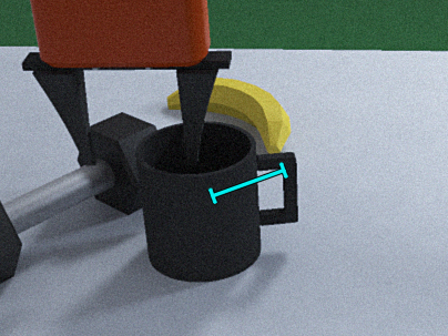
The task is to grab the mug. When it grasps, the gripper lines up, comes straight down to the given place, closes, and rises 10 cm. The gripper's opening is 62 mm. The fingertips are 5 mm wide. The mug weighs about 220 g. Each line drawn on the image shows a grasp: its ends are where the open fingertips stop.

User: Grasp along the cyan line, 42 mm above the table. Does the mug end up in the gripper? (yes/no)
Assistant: yes
